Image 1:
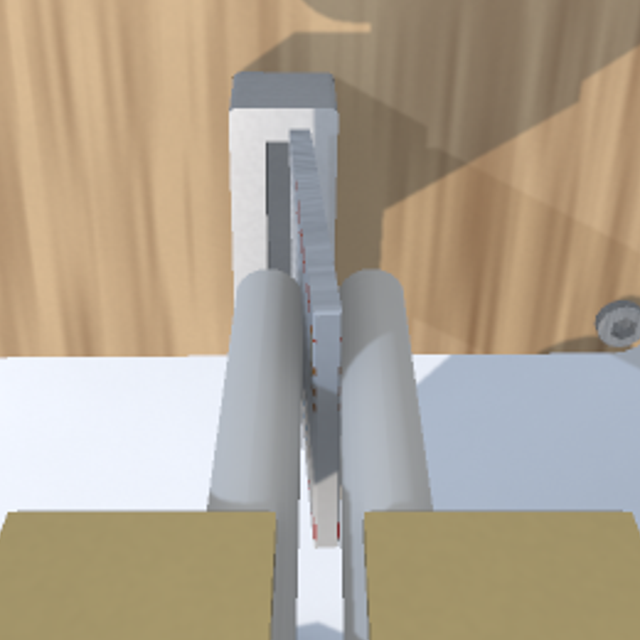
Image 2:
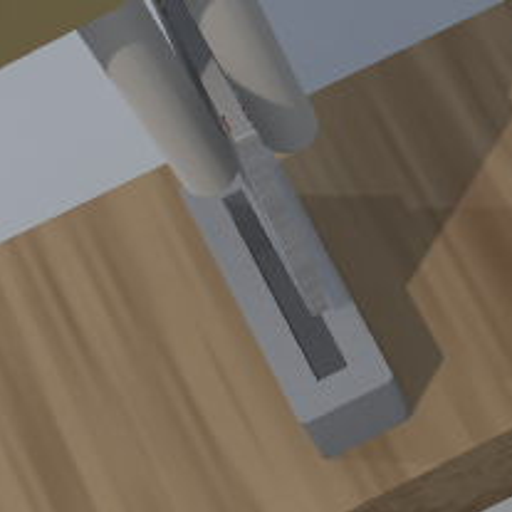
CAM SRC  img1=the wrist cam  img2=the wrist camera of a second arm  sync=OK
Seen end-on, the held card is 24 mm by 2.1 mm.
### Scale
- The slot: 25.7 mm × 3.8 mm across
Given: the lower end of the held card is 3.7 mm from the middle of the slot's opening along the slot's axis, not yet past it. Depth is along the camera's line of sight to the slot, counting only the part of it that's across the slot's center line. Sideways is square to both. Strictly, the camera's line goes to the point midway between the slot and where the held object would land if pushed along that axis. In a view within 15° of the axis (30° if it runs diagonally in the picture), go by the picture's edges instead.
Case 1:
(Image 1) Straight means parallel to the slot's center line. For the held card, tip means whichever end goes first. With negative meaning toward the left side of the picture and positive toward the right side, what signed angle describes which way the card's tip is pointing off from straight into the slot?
-3°
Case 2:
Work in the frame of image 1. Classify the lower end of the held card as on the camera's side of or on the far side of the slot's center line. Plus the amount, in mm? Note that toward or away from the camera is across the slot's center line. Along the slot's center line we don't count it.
camera's side, 4.1 mm
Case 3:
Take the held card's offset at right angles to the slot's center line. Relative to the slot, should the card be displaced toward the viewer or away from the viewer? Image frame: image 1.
Away from the viewer
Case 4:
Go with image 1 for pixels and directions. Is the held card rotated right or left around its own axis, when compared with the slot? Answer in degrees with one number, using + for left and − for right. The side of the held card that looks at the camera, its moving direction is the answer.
1
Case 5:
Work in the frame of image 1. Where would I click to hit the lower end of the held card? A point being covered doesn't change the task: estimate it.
x=300, y=230
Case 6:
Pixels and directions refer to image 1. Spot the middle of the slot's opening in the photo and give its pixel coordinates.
x=283, y=245
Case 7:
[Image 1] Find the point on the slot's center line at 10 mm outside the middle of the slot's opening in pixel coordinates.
x=283, y=296
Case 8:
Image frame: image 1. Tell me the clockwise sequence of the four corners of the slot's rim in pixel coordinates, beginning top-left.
x=265, y=141, x=301, y=141, x=299, y=338, x=267, y=338
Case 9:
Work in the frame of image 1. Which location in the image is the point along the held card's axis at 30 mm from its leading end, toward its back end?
x=325, y=422
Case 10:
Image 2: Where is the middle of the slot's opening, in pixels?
x=284, y=280
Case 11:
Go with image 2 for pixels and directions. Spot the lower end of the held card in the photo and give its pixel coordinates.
x=273, y=227
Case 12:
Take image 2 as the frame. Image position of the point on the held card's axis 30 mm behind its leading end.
x=194, y=47
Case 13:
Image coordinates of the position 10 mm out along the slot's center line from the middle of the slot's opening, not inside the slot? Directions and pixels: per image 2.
x=257, y=234
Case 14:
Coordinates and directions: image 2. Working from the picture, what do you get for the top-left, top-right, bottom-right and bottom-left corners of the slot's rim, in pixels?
x=221, y=198, x=251, y=183, x=348, y=366, x=317, y=381
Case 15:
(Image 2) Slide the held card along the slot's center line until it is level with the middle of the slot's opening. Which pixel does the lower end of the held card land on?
x=283, y=244
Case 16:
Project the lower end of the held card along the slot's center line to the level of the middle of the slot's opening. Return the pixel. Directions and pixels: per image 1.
x=300, y=213
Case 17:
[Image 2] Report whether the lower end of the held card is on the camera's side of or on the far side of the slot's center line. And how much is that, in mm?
far side, 4.1 mm
